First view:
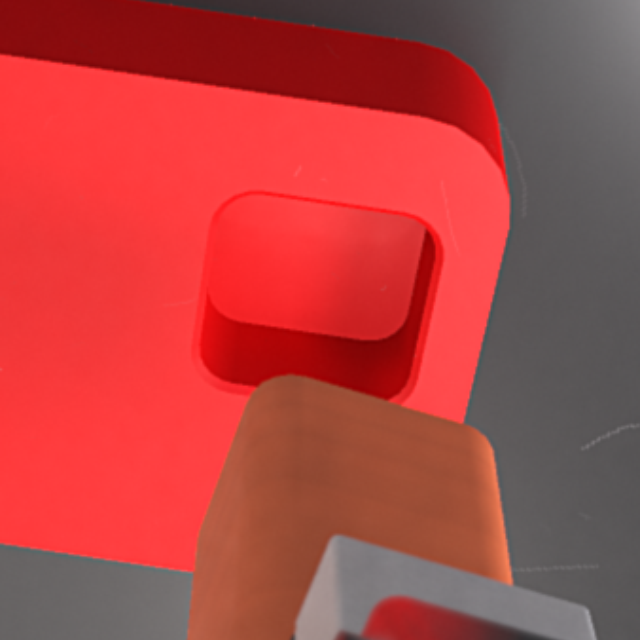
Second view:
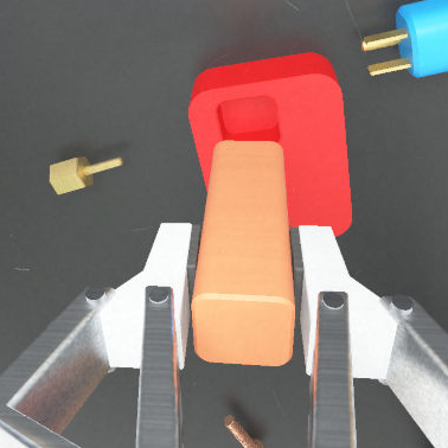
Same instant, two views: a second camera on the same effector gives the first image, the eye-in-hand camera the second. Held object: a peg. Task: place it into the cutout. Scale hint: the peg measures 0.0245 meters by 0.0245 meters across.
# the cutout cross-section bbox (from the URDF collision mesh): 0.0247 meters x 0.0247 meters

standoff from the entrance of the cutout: 37.5 mm
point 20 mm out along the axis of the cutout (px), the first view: [310, 397]
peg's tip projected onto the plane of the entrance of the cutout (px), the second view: [247, 118]
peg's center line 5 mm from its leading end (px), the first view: [342, 528]
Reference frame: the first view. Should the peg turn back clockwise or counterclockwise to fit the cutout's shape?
counterclockwise
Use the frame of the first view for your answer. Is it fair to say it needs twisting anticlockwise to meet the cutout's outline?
Yes
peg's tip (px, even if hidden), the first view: [342, 498]
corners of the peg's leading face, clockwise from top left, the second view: [216, 141], [280, 142], [278, 194], [217, 193]
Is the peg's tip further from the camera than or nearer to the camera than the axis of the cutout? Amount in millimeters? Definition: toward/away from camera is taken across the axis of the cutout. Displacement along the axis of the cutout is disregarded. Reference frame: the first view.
further, 0.6 mm
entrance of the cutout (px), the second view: [248, 125]
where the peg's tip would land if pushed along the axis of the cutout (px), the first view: [345, 310]
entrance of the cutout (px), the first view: [315, 305]
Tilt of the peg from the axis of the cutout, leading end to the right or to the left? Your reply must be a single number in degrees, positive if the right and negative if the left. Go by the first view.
-1
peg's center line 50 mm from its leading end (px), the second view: [244, 269]
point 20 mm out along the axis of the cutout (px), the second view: [249, 150]
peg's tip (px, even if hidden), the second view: [248, 168]
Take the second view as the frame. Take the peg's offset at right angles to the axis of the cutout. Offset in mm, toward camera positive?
3.5 mm
